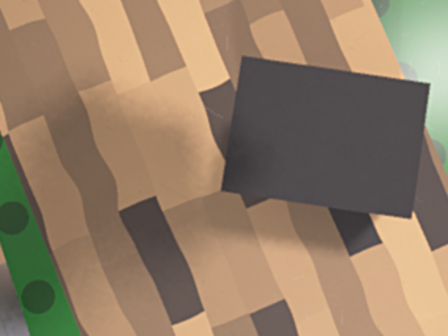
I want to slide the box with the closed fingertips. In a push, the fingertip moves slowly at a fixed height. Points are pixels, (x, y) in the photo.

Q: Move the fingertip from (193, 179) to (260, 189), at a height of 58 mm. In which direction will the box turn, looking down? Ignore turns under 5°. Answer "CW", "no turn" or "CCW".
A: CCW
